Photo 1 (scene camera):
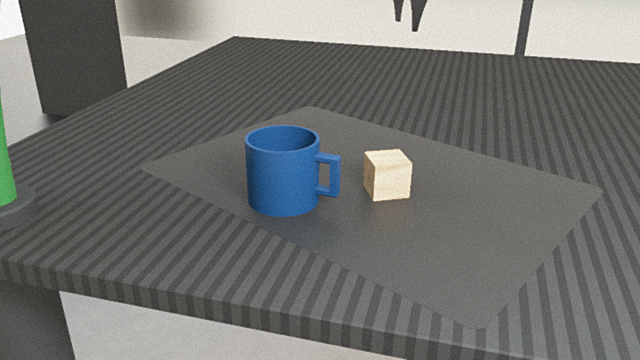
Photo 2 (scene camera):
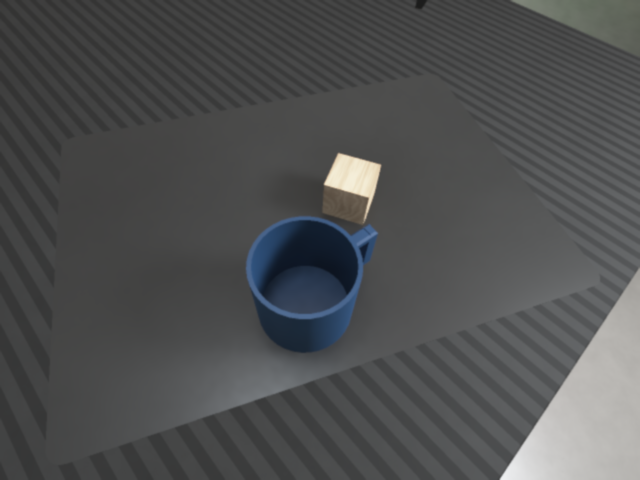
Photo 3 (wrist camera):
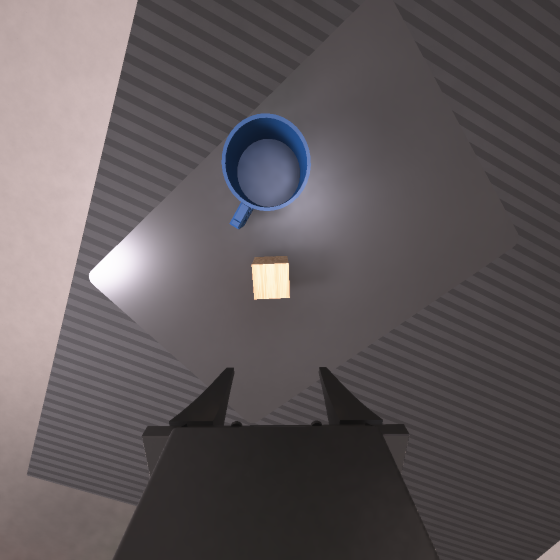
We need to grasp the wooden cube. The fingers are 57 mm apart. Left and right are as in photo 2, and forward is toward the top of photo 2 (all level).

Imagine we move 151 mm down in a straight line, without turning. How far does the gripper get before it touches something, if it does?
All the way
